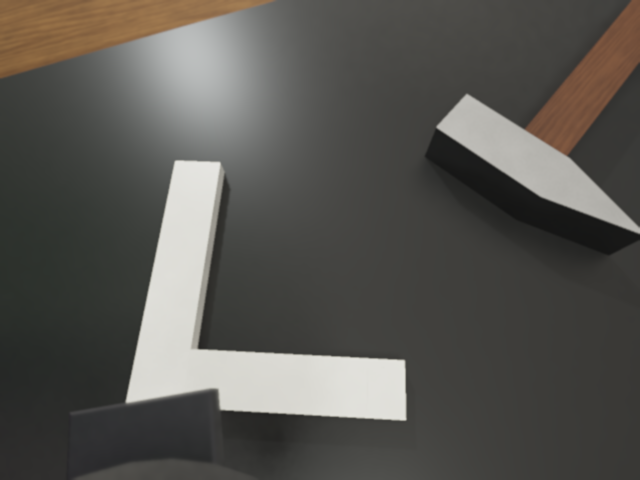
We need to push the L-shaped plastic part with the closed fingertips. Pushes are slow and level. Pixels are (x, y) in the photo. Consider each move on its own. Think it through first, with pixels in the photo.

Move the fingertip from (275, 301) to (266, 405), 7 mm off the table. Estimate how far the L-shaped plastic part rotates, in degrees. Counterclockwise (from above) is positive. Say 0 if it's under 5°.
Center of mass: (228, 319)
Looking along the push, its line passes 25 mm left of the center of mass.
Pushing on the left turns it clockwise.
Answer: -10

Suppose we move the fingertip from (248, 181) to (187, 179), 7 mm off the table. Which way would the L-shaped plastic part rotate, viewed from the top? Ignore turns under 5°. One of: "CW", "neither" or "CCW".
Center of mass: (228, 319)
Looking along the push, its line passes 86 mm right of the center of mass.
Pushing on the right turns it counterclockwise.
Answer: CCW

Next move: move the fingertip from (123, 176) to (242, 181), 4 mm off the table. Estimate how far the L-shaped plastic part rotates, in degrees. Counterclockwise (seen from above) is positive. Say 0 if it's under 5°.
Center of mass: (228, 319)
Looking along the push, its line passes 88 mm left of the center of mass.
Pushing on the left turns it clockwise.
Answer: -23
